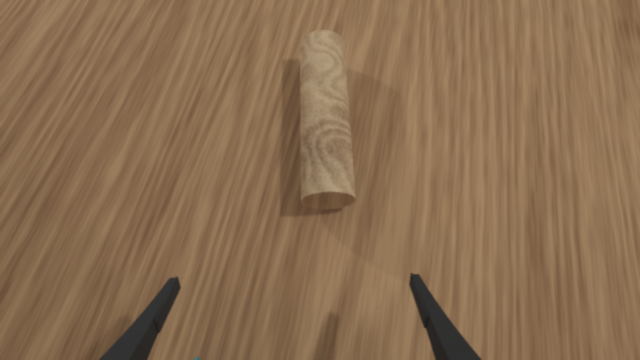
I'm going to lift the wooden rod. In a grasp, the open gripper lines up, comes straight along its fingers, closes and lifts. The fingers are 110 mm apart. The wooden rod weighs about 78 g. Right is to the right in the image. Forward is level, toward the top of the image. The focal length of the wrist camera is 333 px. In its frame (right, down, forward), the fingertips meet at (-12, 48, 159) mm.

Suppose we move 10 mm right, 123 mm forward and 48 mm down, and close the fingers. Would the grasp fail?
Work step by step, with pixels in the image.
Open fingertips: (243, 118) and (390, 116)
Their height above the table: 11 mm
Way in: clear.
The fingers overlap it by 42 mm from their tips.
Width at the pads: 35 mm
Once gripped, the pads press on it head-on.
Weight: about 78 g
Center of mass: (325, 116)
The pads can hold that.
Answer: No
